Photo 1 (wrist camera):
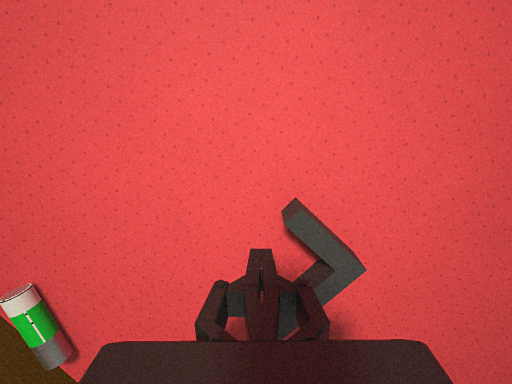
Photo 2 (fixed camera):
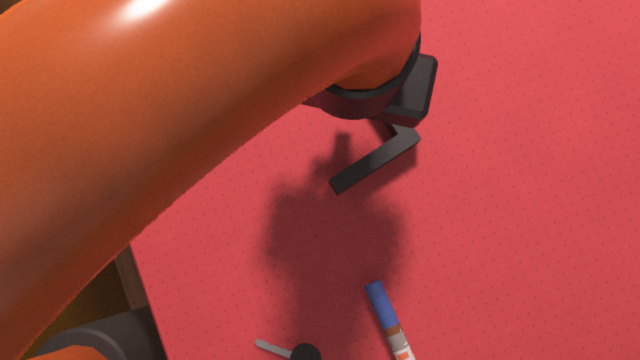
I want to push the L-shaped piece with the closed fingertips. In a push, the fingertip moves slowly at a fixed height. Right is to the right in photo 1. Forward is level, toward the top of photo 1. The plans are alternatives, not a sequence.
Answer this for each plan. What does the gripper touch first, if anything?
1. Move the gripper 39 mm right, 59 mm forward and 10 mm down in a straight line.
The L-shaped piece
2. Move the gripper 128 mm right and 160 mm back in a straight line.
Nothing
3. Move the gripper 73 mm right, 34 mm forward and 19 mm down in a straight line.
The L-shaped piece
